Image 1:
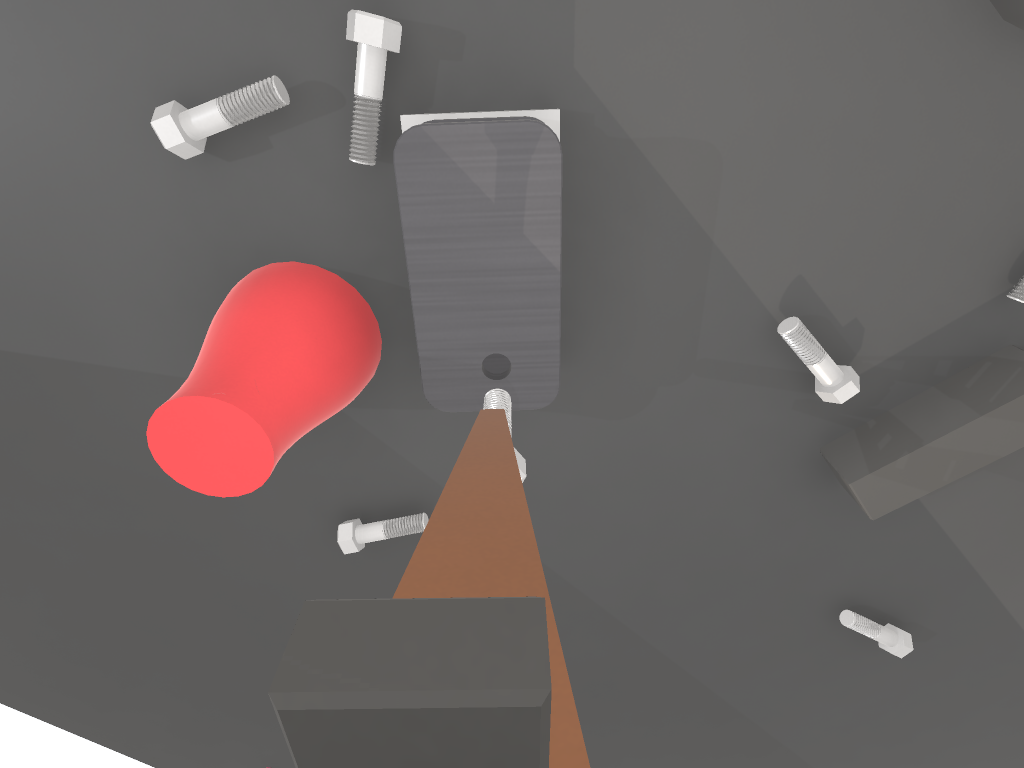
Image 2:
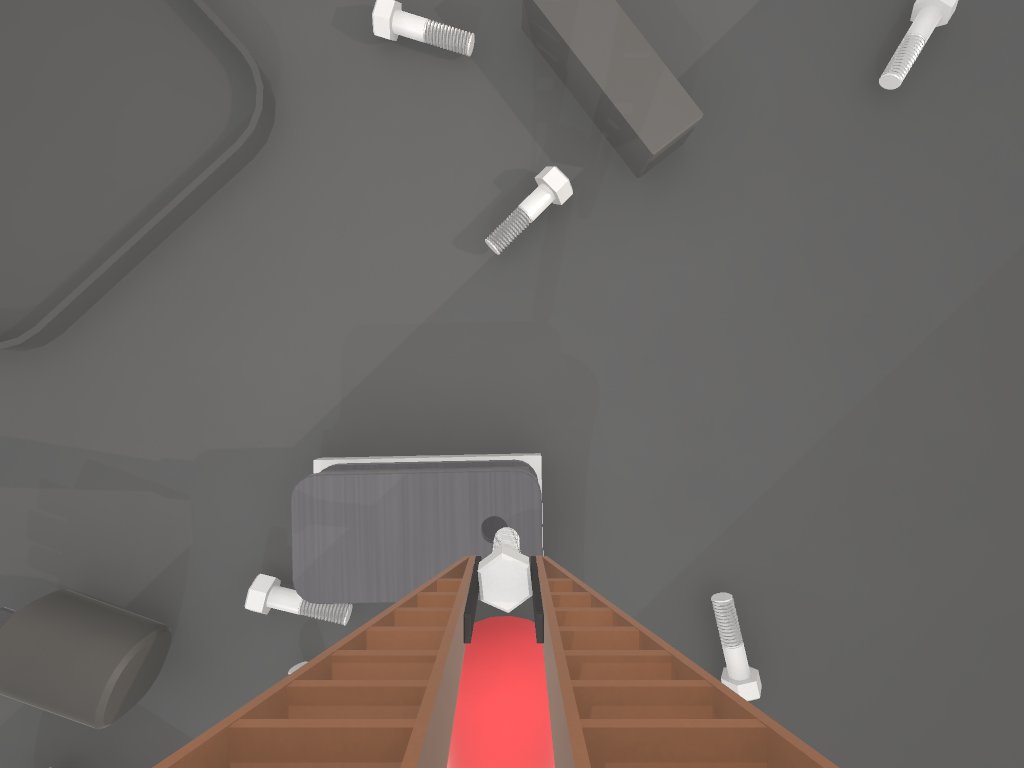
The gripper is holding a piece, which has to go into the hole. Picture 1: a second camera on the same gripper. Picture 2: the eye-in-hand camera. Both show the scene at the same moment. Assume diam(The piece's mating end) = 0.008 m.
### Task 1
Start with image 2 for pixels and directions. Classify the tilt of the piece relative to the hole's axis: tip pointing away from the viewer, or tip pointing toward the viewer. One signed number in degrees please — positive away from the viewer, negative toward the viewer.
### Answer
0

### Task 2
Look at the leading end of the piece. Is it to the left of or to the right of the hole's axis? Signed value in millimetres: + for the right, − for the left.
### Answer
4.1

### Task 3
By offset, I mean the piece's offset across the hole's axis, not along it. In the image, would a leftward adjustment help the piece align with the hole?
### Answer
Yes

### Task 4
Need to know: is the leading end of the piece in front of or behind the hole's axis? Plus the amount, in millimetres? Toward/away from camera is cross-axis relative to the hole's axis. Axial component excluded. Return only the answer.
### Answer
In front, 0.8 mm

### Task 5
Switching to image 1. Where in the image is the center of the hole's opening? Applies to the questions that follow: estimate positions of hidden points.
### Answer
(496, 366)

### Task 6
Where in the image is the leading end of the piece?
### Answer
(497, 399)

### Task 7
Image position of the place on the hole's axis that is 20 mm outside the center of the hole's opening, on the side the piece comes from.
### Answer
(495, 399)

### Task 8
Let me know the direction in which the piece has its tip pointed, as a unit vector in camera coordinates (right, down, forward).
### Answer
[-0.01, -0.47, 0.88]

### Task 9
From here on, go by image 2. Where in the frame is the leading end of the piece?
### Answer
(506, 539)

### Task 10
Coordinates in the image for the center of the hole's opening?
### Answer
(494, 529)

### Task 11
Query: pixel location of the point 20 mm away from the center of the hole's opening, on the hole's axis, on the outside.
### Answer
(492, 548)

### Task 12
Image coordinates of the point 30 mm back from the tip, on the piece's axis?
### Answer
(505, 574)

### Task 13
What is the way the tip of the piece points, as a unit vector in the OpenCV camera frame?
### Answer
[0.00, 0.00, 1.00]

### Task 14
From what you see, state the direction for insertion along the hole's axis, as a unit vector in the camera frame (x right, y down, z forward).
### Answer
[0.00, 0.00, 1.00]

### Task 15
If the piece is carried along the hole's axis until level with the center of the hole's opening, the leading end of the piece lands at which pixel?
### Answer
(507, 528)

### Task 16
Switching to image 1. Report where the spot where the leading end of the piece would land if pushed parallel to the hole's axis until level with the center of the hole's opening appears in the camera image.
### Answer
(498, 379)

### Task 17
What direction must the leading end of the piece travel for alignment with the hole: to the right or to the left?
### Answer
Left

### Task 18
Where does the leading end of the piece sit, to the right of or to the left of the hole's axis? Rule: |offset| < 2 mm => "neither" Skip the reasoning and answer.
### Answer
neither
